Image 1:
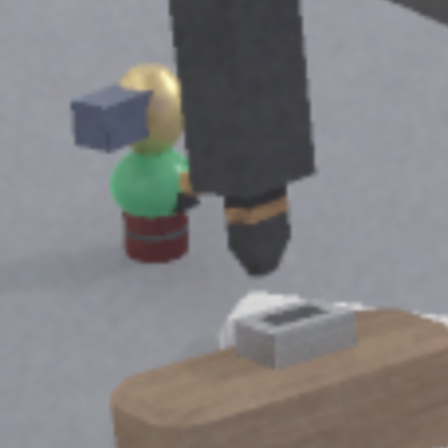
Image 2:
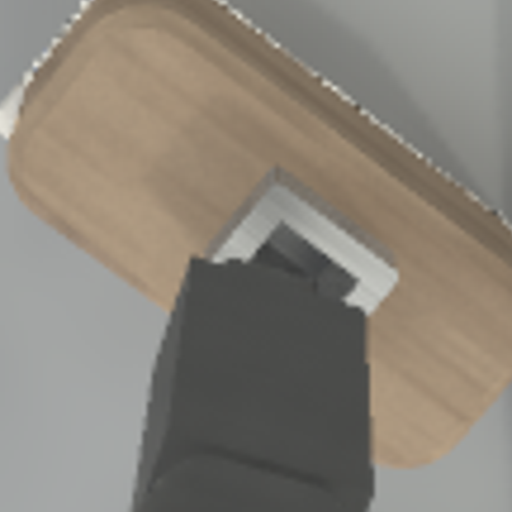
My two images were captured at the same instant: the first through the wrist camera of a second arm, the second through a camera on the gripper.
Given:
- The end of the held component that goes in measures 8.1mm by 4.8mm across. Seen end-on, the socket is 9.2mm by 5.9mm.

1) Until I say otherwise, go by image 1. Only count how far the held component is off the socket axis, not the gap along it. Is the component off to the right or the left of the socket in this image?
The left
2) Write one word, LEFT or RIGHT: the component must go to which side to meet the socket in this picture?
RIGHT
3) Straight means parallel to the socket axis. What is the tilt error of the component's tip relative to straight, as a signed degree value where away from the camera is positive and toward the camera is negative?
+2°
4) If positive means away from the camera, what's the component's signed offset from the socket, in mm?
-2 mm
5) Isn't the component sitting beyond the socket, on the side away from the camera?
No
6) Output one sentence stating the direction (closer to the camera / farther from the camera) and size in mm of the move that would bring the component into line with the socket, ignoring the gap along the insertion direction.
Move it 2 mm farther from the camera.
